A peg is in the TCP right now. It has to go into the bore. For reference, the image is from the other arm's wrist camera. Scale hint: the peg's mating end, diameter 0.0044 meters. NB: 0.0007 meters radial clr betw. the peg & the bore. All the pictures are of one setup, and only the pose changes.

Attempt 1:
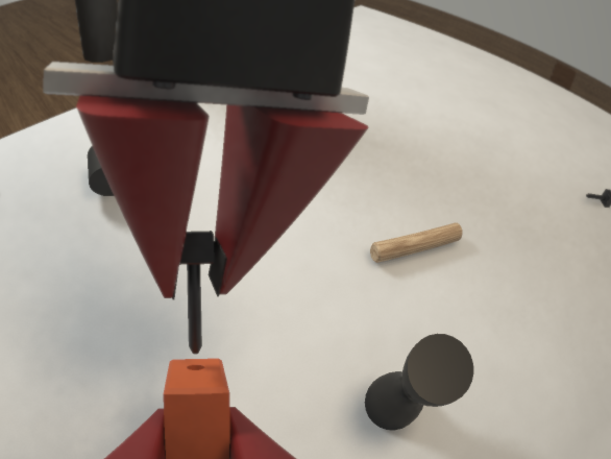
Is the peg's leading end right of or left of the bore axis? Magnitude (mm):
0.0 mm
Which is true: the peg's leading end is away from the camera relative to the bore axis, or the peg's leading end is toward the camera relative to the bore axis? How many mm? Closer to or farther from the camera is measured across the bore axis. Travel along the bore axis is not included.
0.0 mm
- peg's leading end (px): (195, 353)
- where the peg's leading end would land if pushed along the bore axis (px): (195, 367)
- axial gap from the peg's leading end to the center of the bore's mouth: 5.2 mm

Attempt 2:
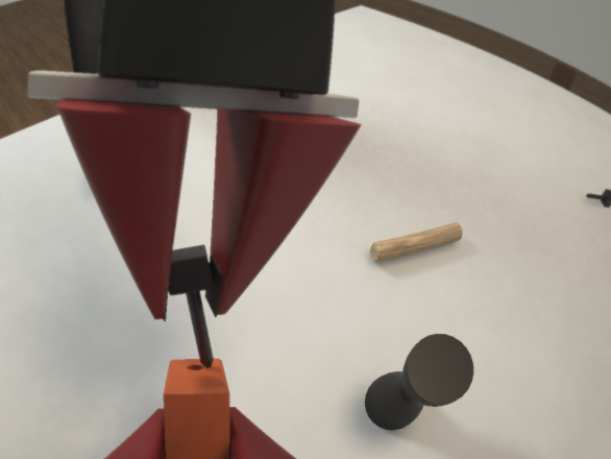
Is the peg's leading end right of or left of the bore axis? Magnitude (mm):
right, 4.0 mm
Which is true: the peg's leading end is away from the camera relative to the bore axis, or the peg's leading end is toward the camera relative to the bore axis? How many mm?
toward, 0.7 mm
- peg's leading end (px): (208, 366)
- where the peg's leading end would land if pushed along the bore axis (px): (208, 367)
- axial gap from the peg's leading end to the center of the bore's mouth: 0.4 mm

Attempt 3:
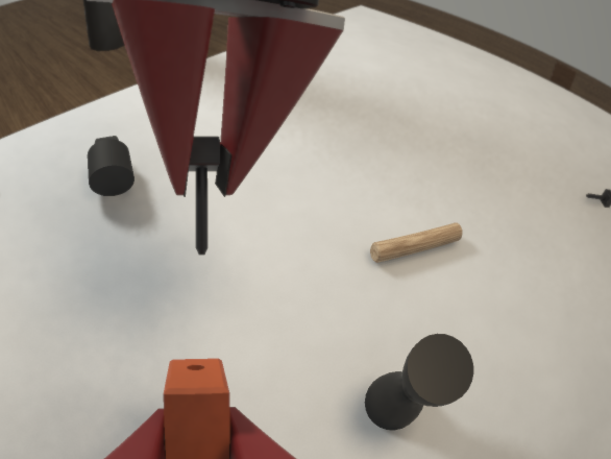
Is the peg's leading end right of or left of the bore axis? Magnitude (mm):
right, 2.8 mm
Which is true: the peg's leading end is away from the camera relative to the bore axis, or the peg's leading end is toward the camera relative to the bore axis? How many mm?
away, 9.2 mm
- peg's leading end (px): (201, 255)
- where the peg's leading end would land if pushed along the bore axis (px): (204, 358)
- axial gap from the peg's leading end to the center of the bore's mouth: 38.2 mm
